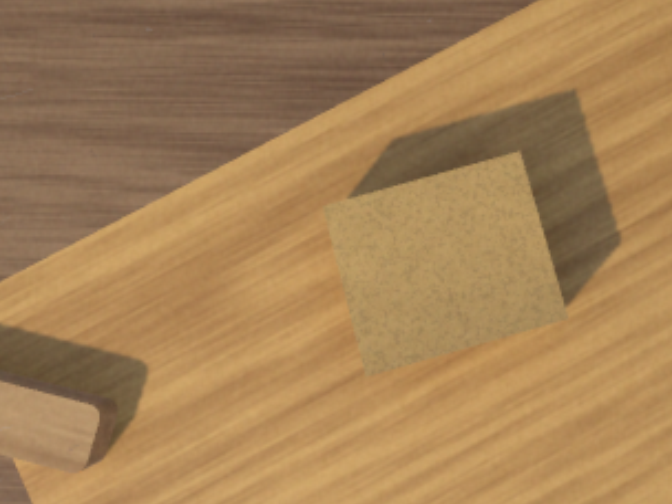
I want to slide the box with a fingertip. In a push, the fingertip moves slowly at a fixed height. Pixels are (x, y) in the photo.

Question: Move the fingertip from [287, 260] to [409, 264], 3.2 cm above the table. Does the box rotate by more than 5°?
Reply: No
